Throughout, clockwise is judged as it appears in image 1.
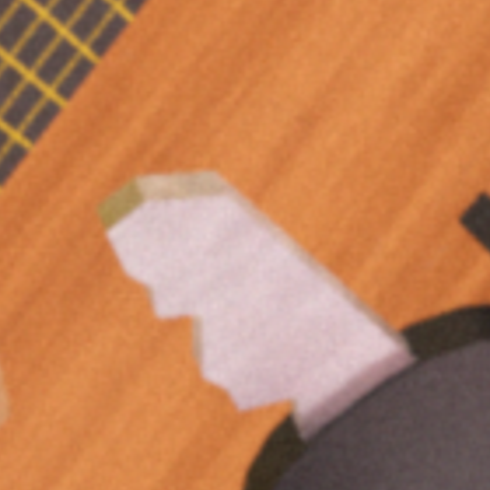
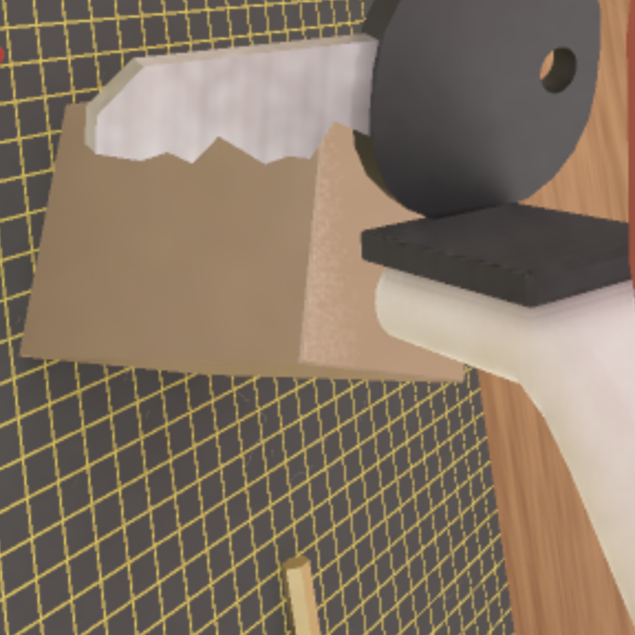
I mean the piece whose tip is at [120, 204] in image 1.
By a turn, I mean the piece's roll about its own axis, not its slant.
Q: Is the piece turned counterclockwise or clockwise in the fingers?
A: clockwise
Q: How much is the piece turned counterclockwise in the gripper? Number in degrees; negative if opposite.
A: -15.5
